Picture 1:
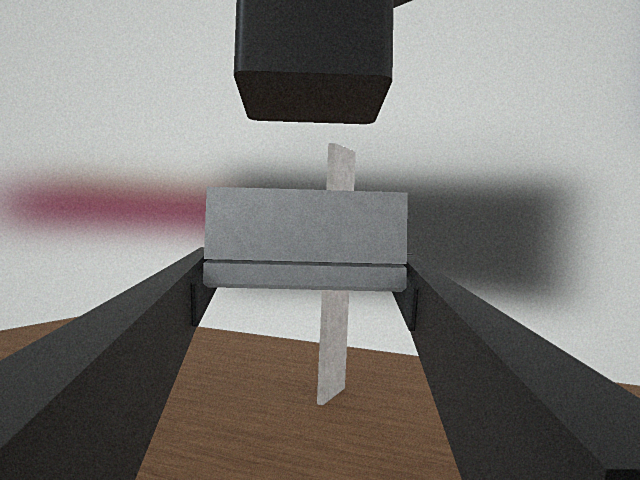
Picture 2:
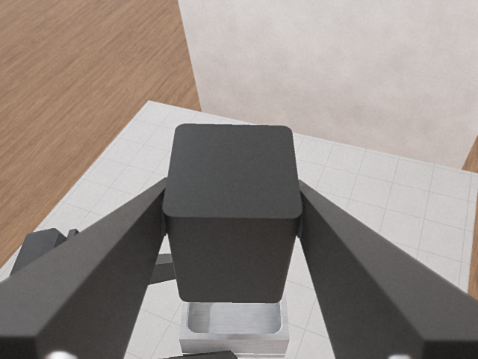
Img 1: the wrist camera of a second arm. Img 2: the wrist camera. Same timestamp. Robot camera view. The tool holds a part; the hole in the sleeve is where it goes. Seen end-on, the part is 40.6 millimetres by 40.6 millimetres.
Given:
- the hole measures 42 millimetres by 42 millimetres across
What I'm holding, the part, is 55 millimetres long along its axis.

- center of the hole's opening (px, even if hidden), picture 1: x=307, y=204
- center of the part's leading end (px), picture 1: x=312, y=101
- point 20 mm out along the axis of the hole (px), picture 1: x=308, y=135
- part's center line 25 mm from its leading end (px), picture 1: x=314, y=16
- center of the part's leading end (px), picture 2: x=231, y=256
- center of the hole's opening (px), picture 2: x=234, y=288
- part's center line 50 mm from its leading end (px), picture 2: x=233, y=176
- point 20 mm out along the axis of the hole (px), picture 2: x=235, y=267
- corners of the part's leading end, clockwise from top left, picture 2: x=187, y=217, x=276, y=218, x=283, y=303, x=178, y=302
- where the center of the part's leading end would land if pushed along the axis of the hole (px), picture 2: x=231, y=289
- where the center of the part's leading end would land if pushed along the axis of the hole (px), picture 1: x=309, y=203

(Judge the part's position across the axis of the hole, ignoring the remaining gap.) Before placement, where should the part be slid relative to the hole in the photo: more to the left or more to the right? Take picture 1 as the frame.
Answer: It should be slid more to the left.

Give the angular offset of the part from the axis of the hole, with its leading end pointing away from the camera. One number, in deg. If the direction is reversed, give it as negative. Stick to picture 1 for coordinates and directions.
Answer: -0.2

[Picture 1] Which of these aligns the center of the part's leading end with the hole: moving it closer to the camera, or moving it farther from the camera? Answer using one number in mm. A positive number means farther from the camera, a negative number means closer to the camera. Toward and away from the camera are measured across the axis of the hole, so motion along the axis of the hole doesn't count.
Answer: 2

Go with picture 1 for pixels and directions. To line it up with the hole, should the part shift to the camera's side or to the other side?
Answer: the other side
